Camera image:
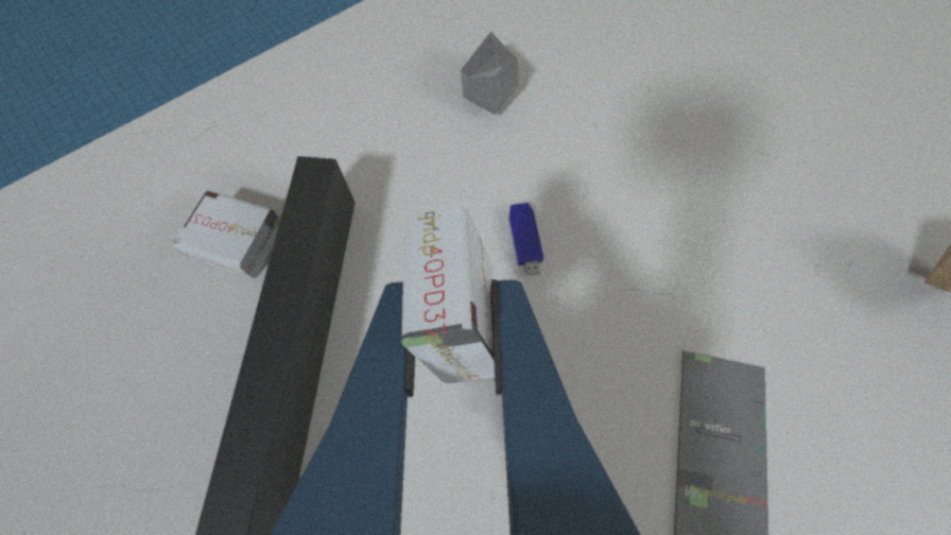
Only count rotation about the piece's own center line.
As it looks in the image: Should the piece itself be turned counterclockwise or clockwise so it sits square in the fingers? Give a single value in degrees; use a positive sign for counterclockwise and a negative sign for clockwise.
-15.4

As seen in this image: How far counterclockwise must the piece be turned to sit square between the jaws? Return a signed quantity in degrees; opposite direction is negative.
-15.4

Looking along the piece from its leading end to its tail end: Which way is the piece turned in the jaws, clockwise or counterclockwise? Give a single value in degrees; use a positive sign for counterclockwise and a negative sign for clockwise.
-15.4

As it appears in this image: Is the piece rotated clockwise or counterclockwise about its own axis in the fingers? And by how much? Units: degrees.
Counterclockwise, 15.4 degrees

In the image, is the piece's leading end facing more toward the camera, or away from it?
Away
